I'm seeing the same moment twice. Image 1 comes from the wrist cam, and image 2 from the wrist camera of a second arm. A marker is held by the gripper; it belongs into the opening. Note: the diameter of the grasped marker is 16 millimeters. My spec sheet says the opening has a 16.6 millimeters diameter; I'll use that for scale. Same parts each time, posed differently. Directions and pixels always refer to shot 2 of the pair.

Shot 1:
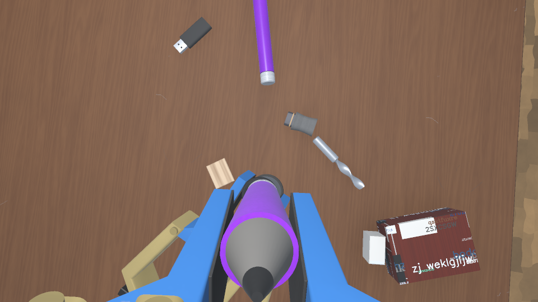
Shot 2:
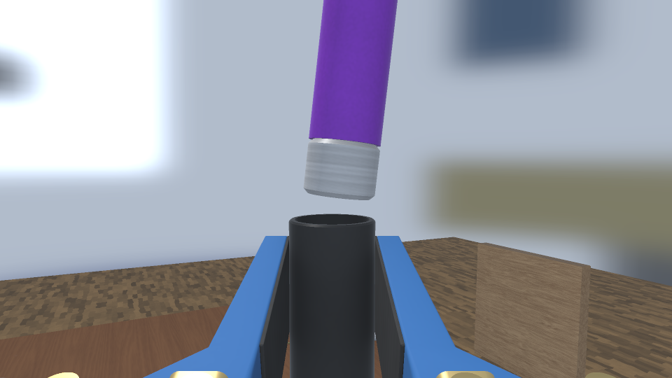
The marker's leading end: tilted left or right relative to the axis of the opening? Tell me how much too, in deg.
6° left

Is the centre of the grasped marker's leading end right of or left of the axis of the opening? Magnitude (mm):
1 mm right

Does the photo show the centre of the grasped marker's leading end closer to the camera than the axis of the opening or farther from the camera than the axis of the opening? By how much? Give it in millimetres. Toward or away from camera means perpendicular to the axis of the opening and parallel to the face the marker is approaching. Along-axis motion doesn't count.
1 mm farther

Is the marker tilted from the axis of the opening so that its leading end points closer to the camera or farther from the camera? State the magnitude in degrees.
0°
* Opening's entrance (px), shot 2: (332, 218)

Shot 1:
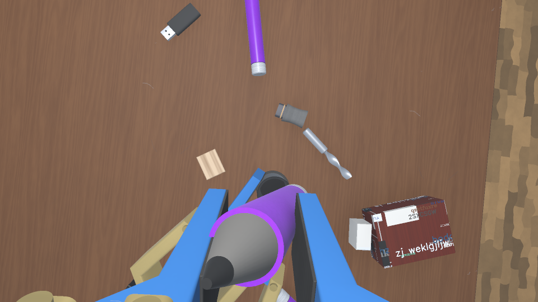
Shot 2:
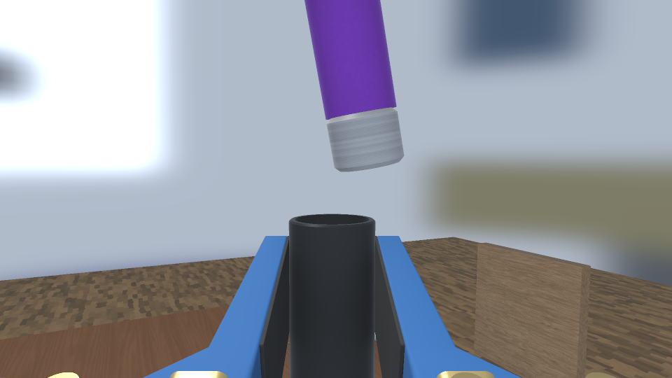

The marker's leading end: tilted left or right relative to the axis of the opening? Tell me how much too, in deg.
10° right

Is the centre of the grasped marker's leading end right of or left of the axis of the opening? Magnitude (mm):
8 mm right

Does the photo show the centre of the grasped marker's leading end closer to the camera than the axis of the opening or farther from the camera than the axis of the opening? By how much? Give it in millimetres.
4 mm farther

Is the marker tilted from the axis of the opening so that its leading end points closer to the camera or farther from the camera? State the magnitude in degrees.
5° farther
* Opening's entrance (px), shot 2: (332, 218)

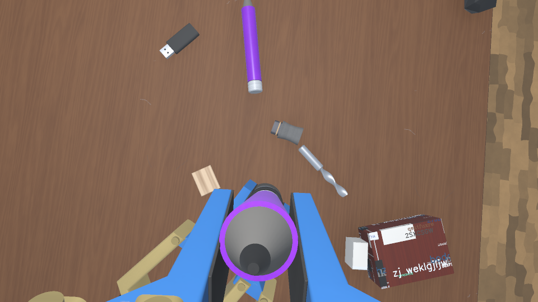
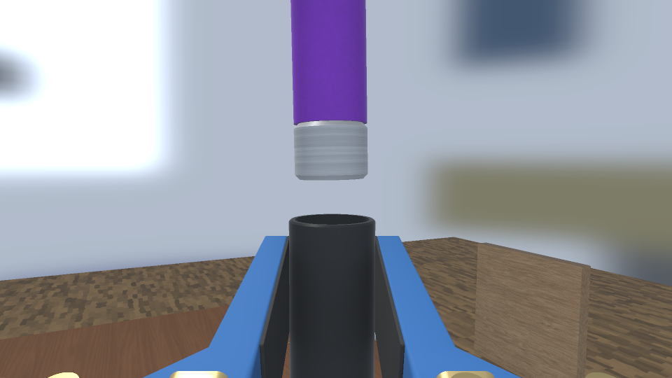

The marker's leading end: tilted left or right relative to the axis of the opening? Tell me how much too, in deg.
1° right

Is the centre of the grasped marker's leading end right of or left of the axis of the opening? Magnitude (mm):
0 mm

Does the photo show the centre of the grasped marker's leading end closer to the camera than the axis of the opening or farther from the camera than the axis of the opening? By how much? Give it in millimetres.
0 mm

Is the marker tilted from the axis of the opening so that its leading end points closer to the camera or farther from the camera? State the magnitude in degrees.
0°
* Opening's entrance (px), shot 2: (332, 218)

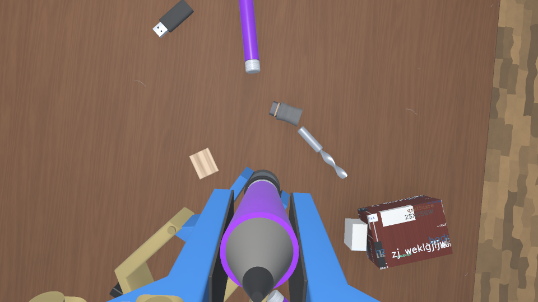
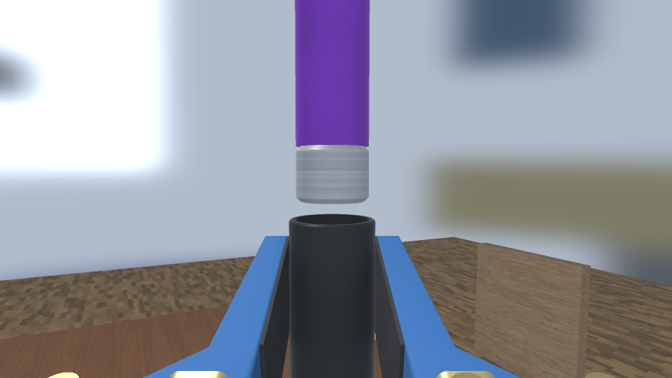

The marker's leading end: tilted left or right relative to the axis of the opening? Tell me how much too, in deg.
0°

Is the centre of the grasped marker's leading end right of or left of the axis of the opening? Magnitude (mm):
0 mm

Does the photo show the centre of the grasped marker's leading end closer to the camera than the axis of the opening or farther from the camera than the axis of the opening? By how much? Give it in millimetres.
0 mm

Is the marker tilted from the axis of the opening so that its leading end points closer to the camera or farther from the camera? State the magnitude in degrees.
0°
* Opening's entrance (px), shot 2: (332, 218)

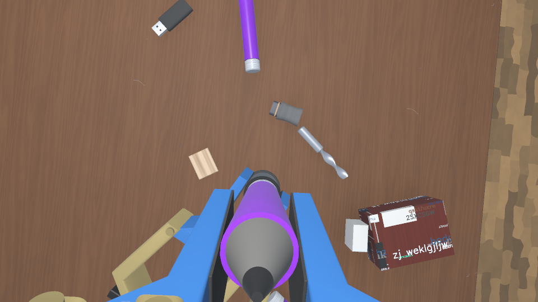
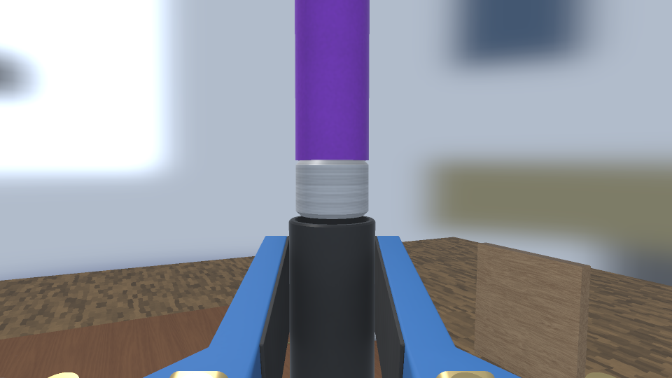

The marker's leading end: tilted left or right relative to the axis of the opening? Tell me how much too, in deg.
0°

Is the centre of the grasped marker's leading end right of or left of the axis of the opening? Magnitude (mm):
0 mm

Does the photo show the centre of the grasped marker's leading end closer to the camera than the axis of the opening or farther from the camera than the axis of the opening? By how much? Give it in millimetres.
0 mm

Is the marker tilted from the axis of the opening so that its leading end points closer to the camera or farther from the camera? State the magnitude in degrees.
0°
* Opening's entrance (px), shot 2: (332, 218)
